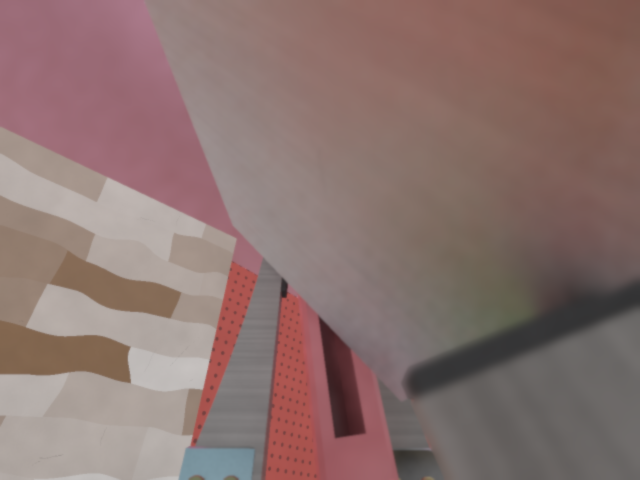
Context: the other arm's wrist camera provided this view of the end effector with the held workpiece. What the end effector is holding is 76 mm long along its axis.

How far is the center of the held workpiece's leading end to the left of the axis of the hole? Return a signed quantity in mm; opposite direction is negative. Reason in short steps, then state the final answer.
Leading end at (312, 293), hole at (328, 297)
Gap along the axis ≈ 4.5 mm
Pushed straight in, it lands at (312, 300)
Its miss has a component of 16.0 px to the left
Scale that way ≈ 3.58 px/mm
Offset = 16.0 / 3.58 = 4.5 mm
Final answer: 4.5
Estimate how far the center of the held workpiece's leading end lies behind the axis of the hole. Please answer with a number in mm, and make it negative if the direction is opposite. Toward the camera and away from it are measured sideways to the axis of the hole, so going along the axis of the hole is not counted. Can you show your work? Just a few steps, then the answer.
Leading end at (312, 293), hole at (328, 297)
Gap along the axis ≈ 4.5 mm
Pushed straight in, it lands at (312, 300)
Its miss has a component of 3.9 px toward the viewer
Scale that way ≈ 3.32 px/mm
Offset = 3.9 / 3.32 = 1.2 mm
Final answer: -1.2
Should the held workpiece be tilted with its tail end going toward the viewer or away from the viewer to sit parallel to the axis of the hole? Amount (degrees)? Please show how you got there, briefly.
Leading end at (312, 293)
50 mm back along its center line: (306, 148)
If it were straight, that would be at (318, 141)
The difference has a component of 7.7 px toward the viewer
At about 4.83 px/mm, that's 7.7 / 4.83 = 1.6 mm
Its tail end leans asin(1.6 / 50) = 2° that way, so its leading end points away from the viewer
Final answer: Away, 2 deg
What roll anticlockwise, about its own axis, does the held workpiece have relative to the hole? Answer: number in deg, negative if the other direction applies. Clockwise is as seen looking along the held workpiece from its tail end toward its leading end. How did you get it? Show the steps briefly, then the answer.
Across its leading end, its midline runs from (304, 300) to (320, 286)
Matched to the hole, that would run from (301, 294) to (323, 291)
So it's rolled about 35° anticlockwise
Final answer: 35
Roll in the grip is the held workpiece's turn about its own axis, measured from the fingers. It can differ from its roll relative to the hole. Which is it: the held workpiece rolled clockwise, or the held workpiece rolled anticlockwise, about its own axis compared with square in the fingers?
Anticlockwise
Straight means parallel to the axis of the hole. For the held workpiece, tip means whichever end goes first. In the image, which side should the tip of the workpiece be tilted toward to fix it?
Left
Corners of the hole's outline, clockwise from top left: (303, 207), (324, 205), (366, 433), (334, 438)
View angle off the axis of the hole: 24 deg
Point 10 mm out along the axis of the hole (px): (330, 281)
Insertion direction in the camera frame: [-0.04, 0.56, 0.83]
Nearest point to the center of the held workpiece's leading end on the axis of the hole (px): (329, 290)
